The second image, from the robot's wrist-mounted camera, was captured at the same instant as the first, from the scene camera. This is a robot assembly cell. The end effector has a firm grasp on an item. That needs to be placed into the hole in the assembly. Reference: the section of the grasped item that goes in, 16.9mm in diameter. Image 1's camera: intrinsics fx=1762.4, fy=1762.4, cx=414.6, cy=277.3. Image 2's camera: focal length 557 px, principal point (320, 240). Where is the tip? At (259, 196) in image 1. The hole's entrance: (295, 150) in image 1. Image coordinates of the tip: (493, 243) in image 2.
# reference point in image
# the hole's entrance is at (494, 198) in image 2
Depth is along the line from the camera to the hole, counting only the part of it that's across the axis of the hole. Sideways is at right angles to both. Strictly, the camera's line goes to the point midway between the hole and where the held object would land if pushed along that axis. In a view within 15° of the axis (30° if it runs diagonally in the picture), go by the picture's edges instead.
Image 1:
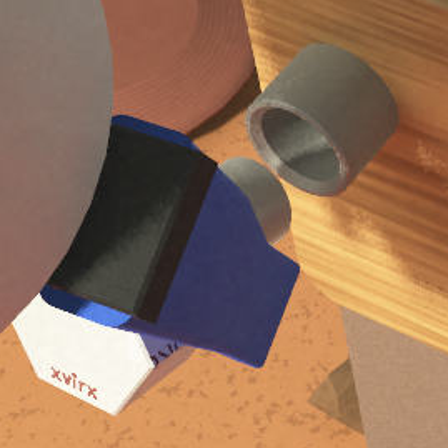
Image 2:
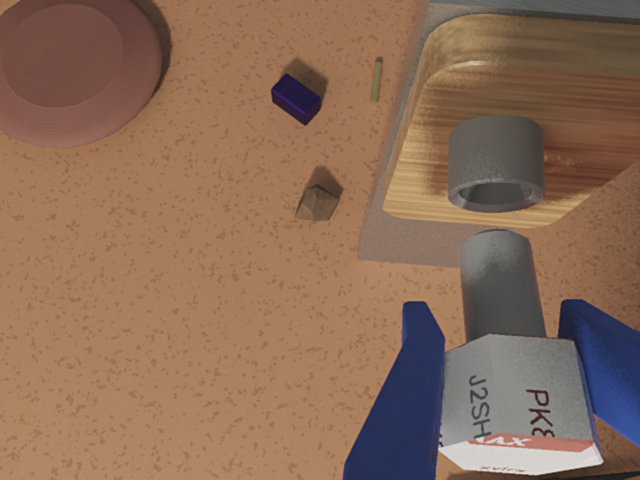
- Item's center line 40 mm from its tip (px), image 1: (111, 301)
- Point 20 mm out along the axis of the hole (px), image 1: (229, 224)
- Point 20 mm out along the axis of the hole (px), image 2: (495, 277)
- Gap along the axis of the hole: 11 mm
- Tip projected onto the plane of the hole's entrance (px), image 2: (493, 199)
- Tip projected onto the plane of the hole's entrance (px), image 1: (296, 154)

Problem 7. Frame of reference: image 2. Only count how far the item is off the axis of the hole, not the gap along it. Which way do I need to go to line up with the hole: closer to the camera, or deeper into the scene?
Closer to the camera.

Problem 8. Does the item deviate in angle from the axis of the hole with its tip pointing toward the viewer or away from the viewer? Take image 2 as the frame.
Away

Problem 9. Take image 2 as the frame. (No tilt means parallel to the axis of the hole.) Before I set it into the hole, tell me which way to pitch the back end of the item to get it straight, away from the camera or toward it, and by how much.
Away from the camera by 17°

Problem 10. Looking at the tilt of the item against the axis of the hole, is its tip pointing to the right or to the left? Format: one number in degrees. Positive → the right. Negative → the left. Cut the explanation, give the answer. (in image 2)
-6

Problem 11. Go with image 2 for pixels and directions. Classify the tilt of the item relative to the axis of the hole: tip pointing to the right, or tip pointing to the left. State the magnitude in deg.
Left, 6°

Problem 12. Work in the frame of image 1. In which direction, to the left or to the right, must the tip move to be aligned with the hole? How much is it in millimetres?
Left, 1 mm

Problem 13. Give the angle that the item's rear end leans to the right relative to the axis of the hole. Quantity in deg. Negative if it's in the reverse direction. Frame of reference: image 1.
-9

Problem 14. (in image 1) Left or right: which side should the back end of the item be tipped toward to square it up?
Right
